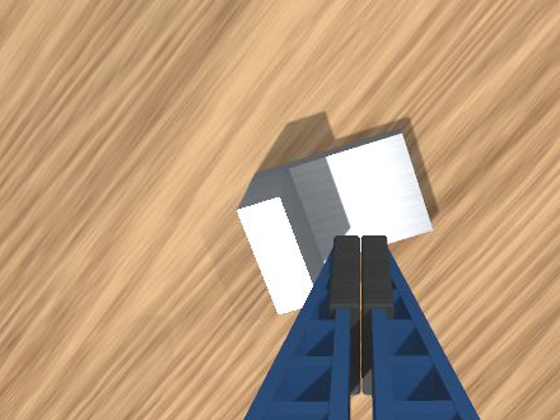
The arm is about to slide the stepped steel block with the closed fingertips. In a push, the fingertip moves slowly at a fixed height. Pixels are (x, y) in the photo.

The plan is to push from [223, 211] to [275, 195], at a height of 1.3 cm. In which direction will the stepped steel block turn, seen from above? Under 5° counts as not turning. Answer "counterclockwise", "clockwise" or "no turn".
clockwise
